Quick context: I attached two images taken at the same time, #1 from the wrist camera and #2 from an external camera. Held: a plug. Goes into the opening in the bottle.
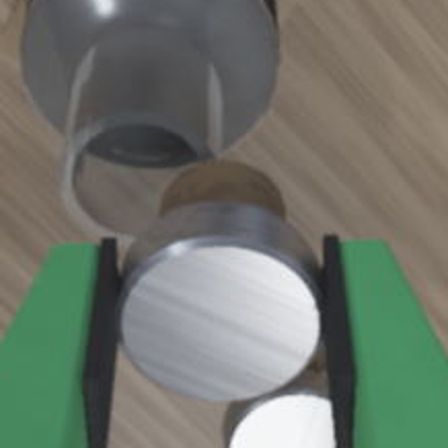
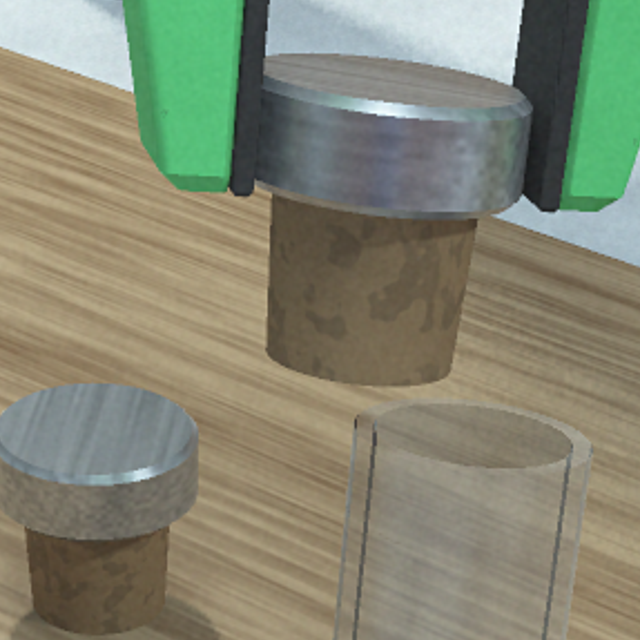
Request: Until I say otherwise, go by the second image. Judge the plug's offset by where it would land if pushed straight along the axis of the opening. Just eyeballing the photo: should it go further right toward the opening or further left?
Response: It should go further right.
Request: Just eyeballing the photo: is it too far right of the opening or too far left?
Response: It's too far left.
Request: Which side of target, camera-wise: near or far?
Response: Near.
